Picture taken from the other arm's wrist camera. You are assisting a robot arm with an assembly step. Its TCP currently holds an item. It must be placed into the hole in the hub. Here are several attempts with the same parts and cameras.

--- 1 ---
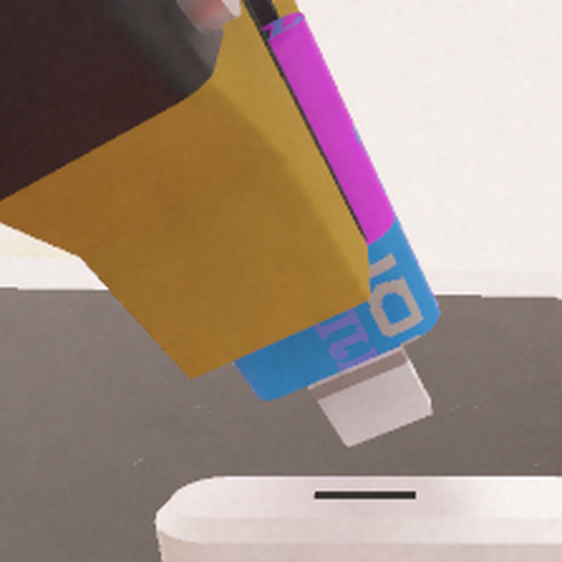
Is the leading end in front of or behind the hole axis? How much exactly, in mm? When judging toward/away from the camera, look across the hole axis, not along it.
6.8 mm behind
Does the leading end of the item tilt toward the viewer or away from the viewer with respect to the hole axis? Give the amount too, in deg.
18 degrees away
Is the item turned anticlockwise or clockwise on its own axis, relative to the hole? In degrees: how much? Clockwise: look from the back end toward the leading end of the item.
0 degrees
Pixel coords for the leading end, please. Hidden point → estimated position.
(389, 426)
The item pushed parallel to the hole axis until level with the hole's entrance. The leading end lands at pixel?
(390, 465)
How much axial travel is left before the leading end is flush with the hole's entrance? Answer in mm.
3.9 mm

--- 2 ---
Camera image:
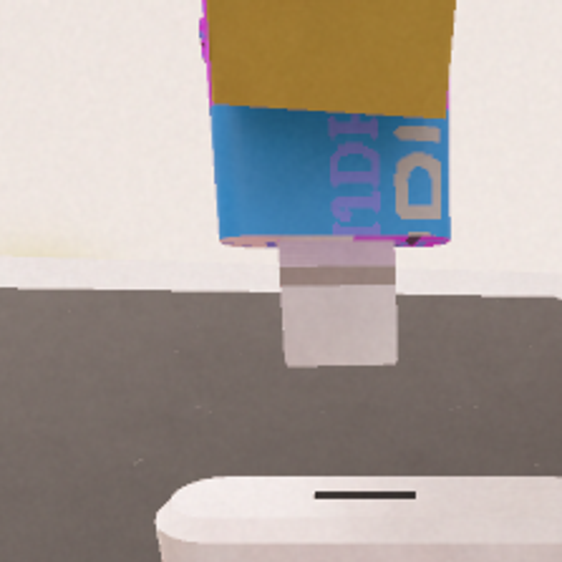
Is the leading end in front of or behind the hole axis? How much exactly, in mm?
1.9 mm in front
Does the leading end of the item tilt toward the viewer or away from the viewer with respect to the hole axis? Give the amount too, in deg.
16 degrees toward
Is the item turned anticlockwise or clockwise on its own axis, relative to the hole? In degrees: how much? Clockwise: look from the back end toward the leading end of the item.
8 degrees anticlockwise
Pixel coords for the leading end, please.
(341, 365)
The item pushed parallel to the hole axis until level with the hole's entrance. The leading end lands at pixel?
(347, 504)
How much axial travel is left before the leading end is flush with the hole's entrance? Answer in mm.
12.1 mm
